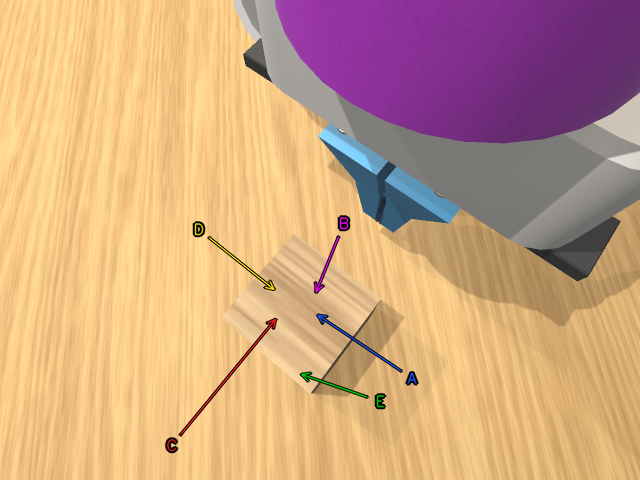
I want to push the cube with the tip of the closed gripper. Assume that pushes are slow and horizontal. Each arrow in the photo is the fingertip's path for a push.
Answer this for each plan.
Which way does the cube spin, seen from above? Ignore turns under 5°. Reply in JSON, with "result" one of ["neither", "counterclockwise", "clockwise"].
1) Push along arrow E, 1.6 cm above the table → {"result": "clockwise"}
